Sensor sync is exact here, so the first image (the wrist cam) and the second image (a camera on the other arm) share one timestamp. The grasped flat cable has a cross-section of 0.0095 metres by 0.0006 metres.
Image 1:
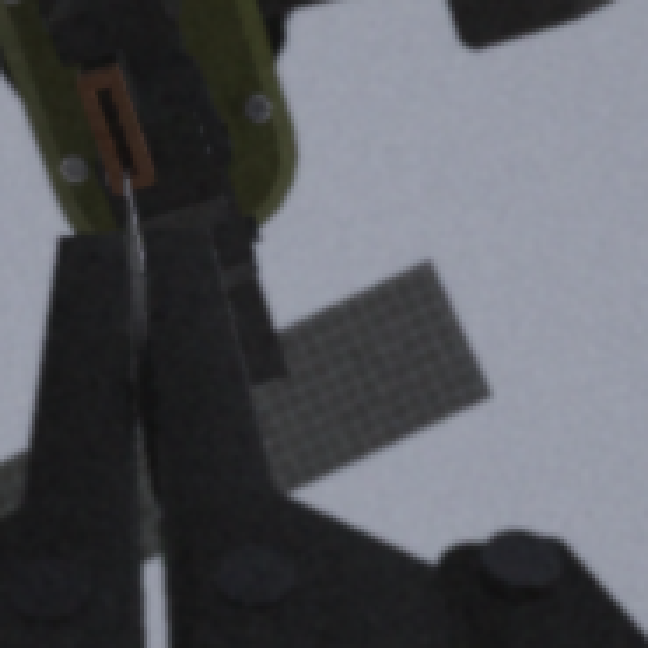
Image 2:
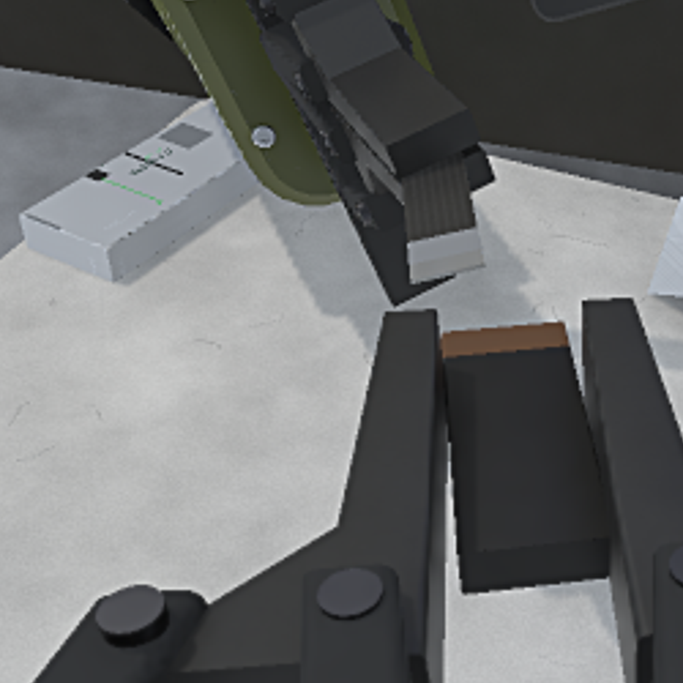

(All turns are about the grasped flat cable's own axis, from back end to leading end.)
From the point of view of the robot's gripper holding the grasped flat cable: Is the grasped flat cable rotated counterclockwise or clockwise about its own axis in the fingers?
counterclockwise
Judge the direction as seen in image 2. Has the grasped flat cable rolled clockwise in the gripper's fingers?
yes
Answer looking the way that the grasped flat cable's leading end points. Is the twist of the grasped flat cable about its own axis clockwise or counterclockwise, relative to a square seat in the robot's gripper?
counterclockwise
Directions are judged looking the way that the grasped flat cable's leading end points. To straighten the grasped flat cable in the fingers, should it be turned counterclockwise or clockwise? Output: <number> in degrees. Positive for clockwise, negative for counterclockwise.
7
